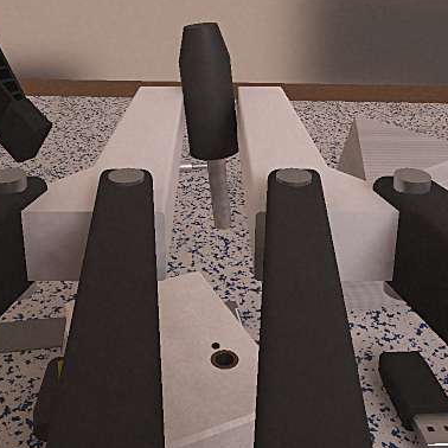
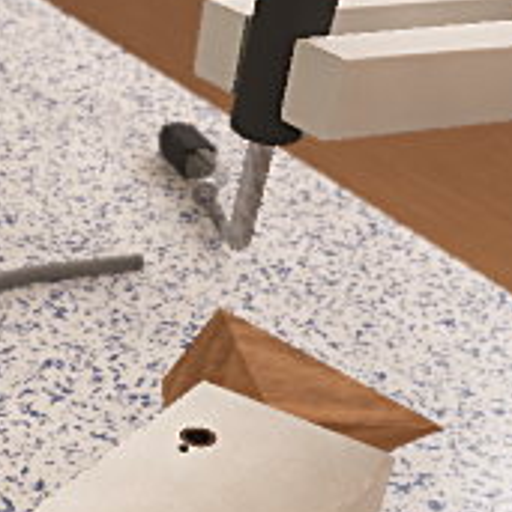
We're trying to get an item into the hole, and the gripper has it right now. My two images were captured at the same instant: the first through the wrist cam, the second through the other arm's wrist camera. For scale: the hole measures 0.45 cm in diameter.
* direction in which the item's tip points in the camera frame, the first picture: [0.11, 0.96, 0.24]

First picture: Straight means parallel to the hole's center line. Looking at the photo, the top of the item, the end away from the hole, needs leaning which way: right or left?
right

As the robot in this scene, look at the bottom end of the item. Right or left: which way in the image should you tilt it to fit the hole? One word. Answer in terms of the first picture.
left
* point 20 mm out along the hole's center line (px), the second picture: [214, 334]
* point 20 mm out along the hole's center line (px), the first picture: [225, 284]

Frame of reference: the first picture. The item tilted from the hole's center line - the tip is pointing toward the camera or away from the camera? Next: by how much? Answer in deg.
0 degrees
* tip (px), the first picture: [223, 227]
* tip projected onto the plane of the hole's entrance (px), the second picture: [205, 436]

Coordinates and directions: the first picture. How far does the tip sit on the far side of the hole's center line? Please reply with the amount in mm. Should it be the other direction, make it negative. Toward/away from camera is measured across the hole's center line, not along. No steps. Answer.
-1

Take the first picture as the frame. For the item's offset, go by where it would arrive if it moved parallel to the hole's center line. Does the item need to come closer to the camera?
No.
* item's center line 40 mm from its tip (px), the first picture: [203, 50]
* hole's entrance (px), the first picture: [224, 359]
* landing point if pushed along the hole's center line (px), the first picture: [222, 363]
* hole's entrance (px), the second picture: [198, 436]
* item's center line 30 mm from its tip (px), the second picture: [287, 38]
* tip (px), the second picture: [237, 245]

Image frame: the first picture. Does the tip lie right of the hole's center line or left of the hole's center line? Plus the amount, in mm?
0 mm
